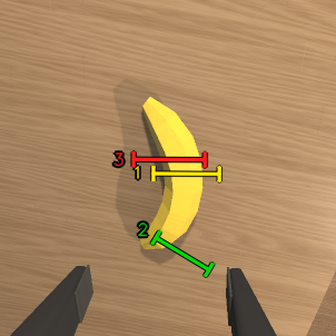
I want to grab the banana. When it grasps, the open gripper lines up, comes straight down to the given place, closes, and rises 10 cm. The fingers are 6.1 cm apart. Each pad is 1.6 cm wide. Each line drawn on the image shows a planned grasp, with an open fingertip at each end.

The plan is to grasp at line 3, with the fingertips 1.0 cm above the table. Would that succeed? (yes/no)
yes
